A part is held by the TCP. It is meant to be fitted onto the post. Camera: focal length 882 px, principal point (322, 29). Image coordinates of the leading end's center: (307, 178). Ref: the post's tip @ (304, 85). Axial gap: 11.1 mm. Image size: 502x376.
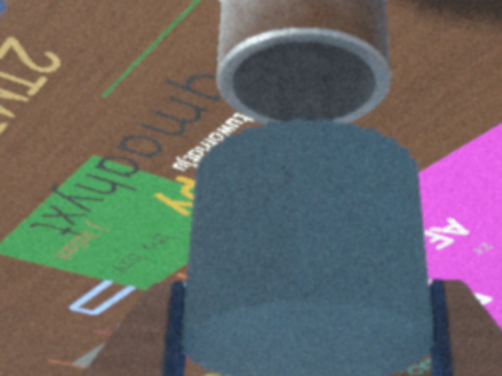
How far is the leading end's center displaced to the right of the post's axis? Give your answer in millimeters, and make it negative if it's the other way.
+0.4
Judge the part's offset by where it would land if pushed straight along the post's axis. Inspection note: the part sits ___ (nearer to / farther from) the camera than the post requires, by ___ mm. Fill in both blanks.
Farther from, 5.2 mm
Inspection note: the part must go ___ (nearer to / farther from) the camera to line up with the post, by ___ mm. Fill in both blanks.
Nearer to, 5.2 mm
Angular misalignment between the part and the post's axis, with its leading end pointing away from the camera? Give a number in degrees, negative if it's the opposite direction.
0
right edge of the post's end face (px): (387, 84)
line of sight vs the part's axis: 61 deg
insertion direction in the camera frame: [-0.01, -0.78, 0.62]
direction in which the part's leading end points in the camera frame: [-0.01, -0.78, 0.62]
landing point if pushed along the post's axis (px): (307, 106)
